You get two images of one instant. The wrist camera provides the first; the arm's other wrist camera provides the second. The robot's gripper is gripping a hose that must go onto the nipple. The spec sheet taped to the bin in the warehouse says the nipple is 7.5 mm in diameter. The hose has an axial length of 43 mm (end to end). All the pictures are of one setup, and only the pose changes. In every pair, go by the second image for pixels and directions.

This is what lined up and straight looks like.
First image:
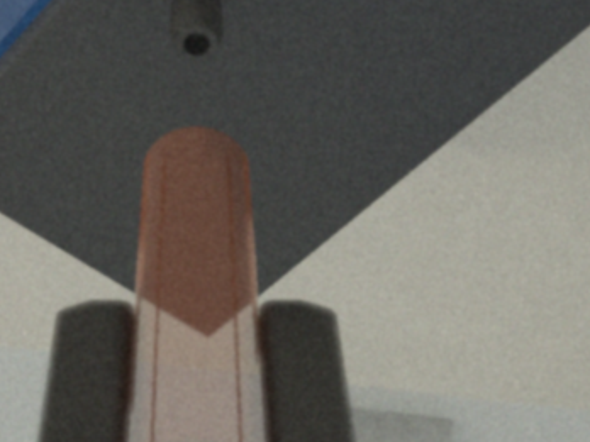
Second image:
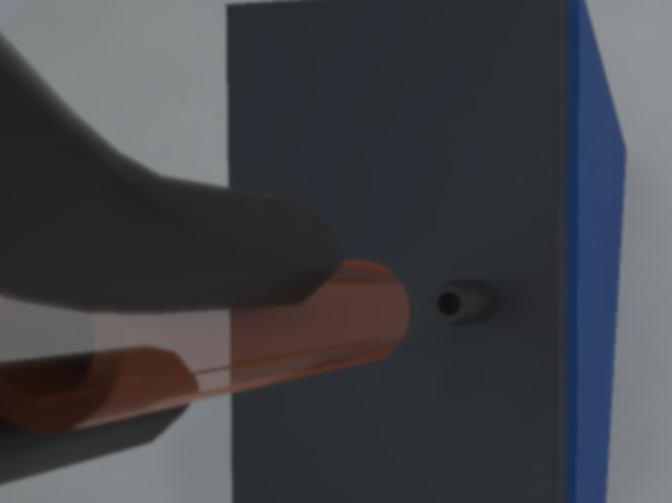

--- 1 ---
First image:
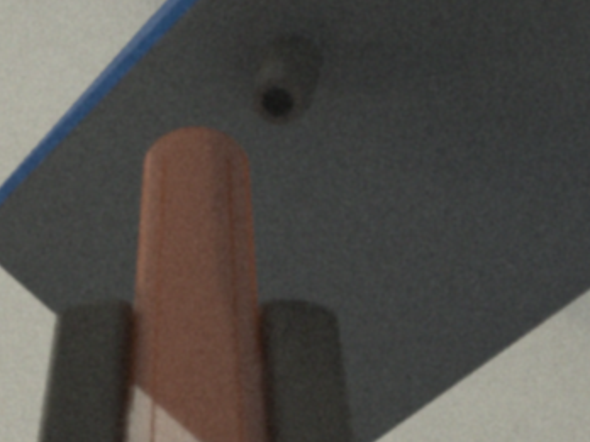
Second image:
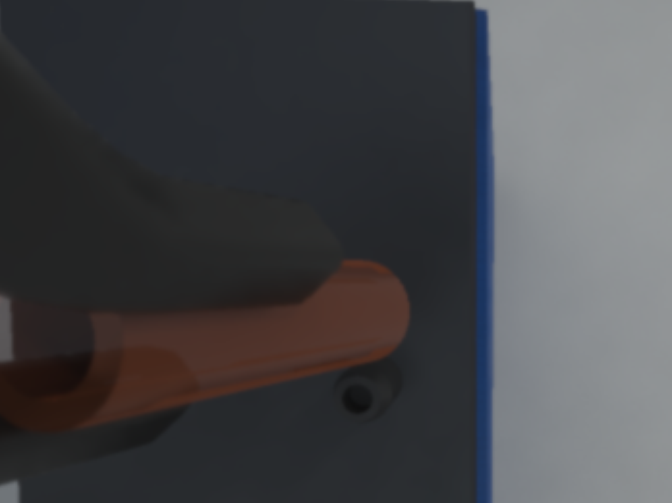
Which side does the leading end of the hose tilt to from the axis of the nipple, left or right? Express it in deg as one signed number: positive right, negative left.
17
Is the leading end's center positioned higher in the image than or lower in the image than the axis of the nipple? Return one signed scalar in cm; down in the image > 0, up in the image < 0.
-1.1
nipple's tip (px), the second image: (357, 399)

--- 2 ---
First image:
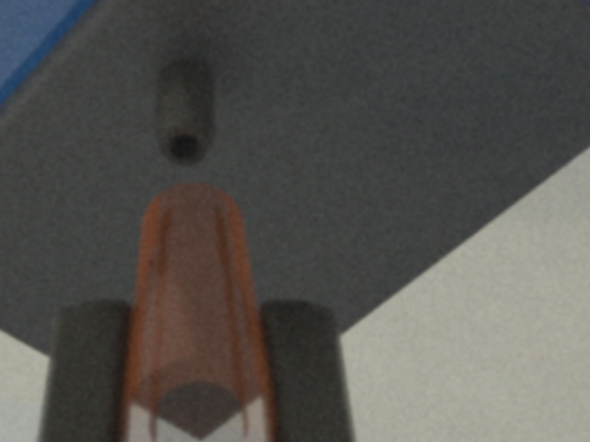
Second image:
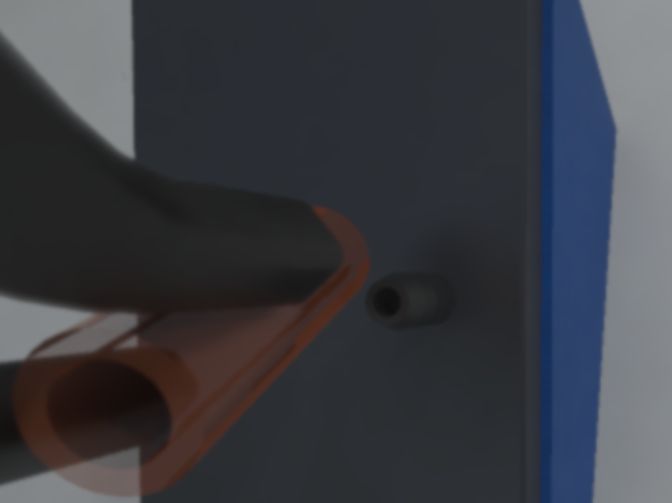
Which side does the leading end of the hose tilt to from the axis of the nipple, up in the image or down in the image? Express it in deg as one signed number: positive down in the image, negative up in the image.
-16
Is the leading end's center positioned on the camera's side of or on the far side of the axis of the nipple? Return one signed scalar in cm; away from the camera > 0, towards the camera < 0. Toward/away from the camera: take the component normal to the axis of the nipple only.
0.6
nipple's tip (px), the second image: (386, 302)

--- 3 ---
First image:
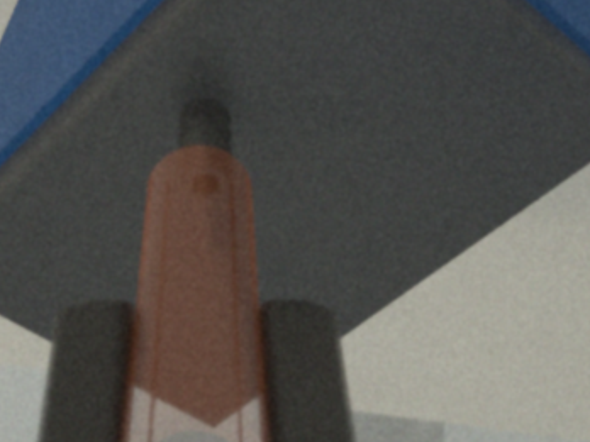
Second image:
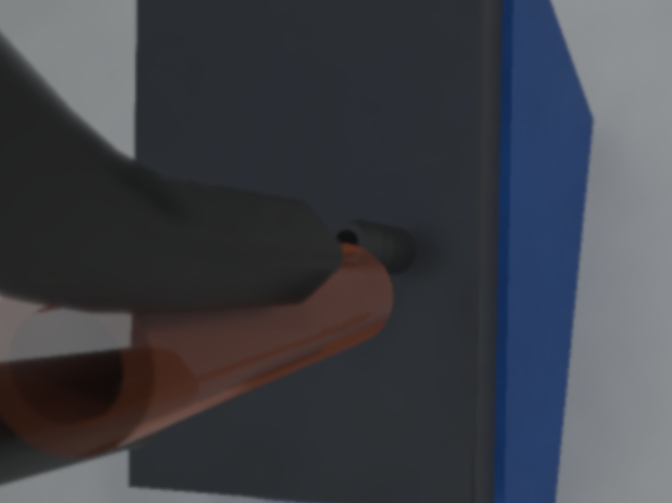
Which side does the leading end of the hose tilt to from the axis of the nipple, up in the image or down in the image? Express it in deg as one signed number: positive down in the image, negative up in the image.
-7
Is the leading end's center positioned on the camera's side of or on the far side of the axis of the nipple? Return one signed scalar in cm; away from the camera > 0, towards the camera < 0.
-0.8
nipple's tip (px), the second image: (346, 243)

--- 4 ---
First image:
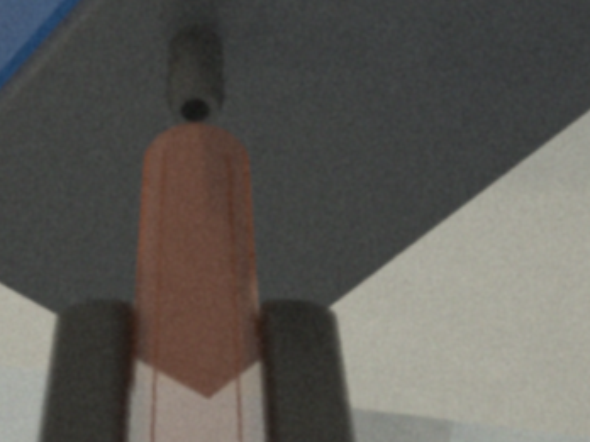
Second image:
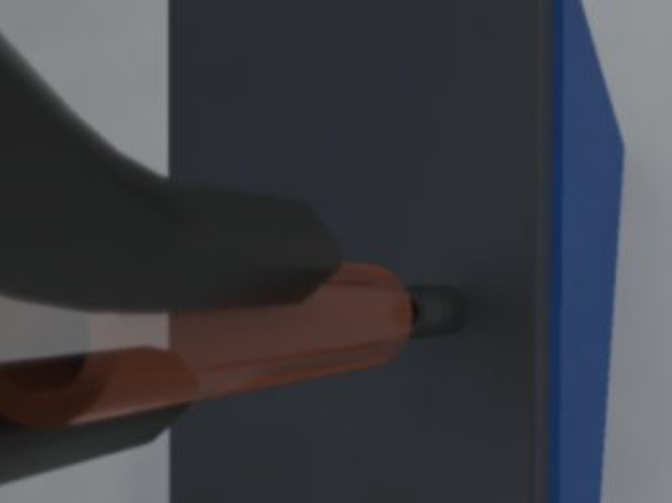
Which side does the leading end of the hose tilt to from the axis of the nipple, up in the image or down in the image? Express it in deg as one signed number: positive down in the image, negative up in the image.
0
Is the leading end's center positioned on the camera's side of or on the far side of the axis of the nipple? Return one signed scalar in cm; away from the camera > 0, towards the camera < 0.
0.0
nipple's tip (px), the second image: (405, 312)

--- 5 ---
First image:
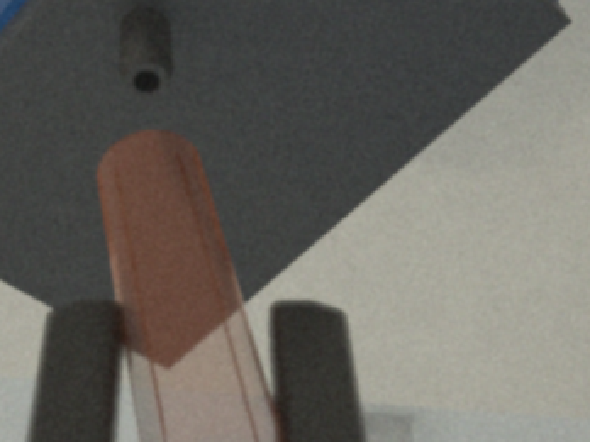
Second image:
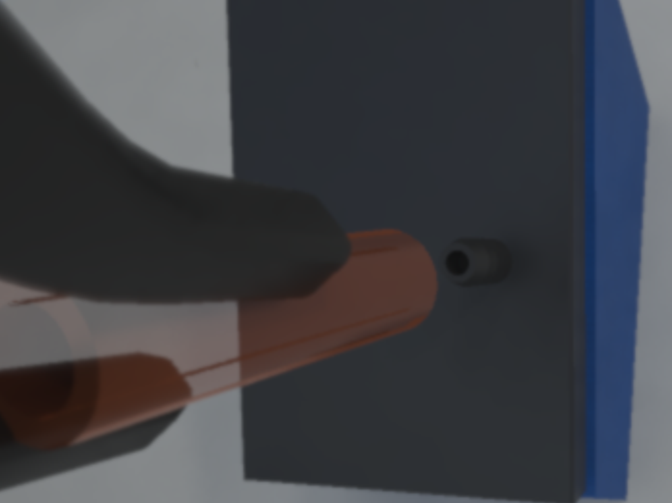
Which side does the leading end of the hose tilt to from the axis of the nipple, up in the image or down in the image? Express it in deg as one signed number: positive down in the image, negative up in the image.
-4
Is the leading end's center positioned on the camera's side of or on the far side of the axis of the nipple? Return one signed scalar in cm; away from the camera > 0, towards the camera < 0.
-0.1
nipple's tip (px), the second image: (457, 262)
